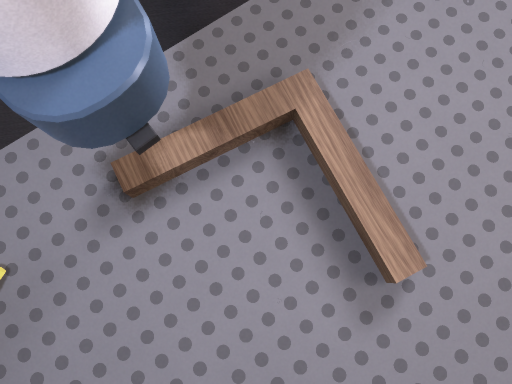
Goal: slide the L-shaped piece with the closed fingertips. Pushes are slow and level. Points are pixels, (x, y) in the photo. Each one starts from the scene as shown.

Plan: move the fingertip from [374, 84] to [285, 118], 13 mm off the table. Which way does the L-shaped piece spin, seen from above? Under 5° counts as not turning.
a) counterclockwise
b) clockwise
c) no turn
a

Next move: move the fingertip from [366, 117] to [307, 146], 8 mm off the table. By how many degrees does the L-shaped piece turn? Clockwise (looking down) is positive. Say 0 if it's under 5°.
0

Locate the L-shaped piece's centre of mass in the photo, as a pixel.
[282, 157]

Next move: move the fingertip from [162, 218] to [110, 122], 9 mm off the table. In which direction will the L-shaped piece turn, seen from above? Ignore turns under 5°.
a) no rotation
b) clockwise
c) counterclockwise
b

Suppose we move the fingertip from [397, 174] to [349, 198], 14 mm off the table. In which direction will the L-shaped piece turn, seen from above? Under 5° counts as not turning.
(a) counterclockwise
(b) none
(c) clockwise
c

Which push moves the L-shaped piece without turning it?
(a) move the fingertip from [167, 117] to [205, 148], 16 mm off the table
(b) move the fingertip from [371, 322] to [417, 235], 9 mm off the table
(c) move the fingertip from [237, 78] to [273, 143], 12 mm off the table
(c)

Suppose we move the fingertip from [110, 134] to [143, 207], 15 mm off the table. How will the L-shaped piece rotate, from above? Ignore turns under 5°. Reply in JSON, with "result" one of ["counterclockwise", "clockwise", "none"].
{"result": "counterclockwise"}

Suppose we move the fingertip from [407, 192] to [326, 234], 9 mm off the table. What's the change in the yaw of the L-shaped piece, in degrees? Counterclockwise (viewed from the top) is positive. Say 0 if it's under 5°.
-22

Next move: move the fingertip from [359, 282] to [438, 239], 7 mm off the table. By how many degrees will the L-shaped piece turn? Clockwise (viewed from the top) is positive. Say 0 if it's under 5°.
-20

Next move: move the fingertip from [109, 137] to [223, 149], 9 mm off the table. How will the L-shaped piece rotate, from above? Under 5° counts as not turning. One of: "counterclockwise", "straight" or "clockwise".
counterclockwise
